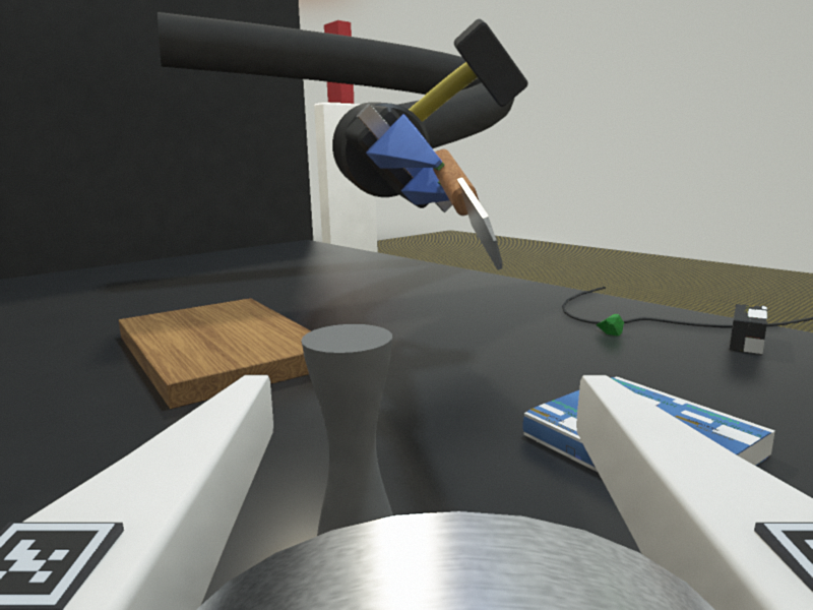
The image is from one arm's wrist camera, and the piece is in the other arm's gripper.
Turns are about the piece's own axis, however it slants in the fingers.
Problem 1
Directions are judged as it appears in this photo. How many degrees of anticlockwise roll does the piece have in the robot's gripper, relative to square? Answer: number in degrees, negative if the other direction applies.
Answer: -23

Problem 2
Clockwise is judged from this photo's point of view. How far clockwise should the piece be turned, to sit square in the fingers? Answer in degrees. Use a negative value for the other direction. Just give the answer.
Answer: -23

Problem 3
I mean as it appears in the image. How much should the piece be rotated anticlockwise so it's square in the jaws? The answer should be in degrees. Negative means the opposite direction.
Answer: 23
